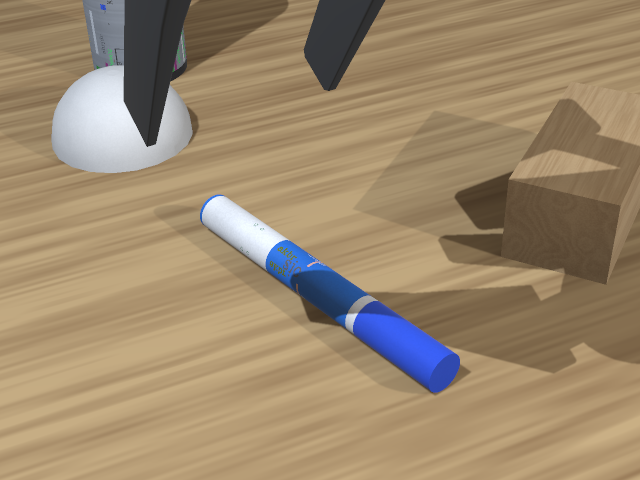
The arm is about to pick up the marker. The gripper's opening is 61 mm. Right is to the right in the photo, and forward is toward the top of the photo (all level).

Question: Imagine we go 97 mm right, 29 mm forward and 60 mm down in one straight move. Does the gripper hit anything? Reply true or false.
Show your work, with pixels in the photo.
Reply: Path of the gripper's tip: (232, 97) to (507, 196)
Height above the table: 109 mm to 49 mm
Nothing is in the way.
Answer: false
